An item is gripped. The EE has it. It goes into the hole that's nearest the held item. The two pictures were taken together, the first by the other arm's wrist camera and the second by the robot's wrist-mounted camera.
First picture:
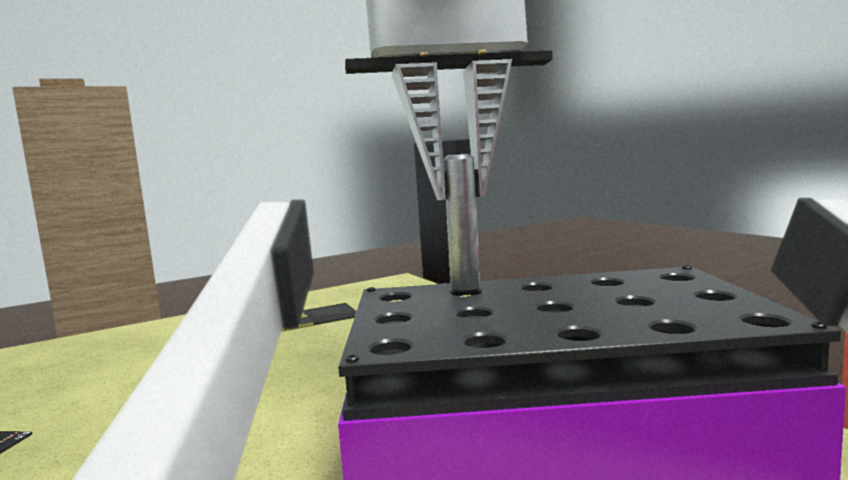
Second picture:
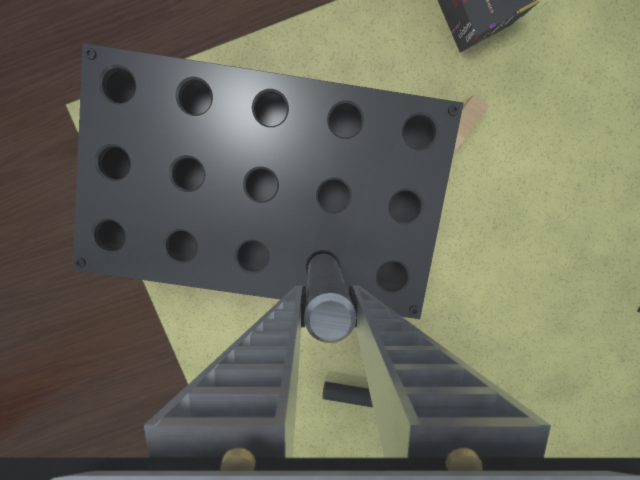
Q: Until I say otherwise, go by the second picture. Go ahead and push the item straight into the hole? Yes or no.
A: Yes. It's lined up and straight, so slide it straight in.
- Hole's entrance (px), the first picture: (466, 291)
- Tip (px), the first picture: (465, 289)
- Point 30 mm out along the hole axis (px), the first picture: (463, 243)
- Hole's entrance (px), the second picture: (322, 267)
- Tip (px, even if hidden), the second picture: (323, 267)
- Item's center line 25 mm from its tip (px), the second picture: (324, 278)
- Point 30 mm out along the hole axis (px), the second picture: (324, 279)
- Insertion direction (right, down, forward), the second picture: [0.00, -0.13, 0.99]
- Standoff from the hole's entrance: 1.3 mm
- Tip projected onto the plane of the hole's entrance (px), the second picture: (323, 267)
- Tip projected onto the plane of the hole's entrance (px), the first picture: (465, 291)
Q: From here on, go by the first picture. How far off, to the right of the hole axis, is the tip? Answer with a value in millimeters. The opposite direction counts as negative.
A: -0.2
